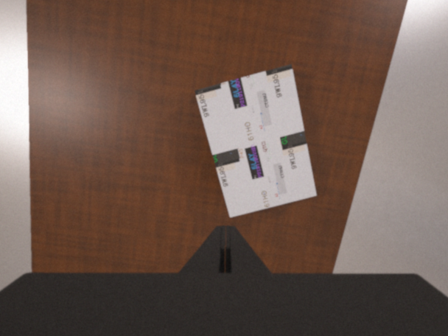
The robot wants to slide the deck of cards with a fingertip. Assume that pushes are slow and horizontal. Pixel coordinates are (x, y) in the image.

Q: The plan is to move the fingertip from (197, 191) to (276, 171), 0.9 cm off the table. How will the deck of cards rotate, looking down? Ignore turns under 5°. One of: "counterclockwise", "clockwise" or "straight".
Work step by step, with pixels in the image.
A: In the image, it goes mostly right.
The center of mass is at (257, 144).
The push's line passes below the center of mass.
Pushing right, below the center of mass, turns it counterclockwise.
Answer: counterclockwise
